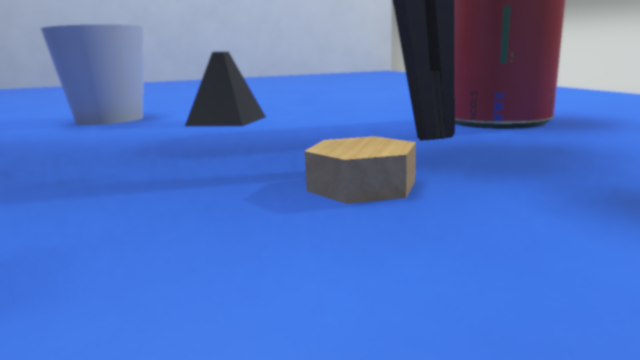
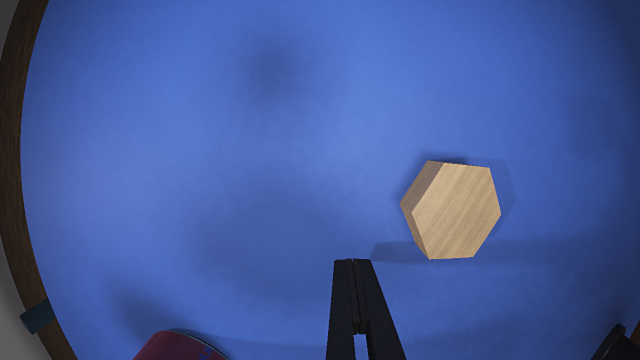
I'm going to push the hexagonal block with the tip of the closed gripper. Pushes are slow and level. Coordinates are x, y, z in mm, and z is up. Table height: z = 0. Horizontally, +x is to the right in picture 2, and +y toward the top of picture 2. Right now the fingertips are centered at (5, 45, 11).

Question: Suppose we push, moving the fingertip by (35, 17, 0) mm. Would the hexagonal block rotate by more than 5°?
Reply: No
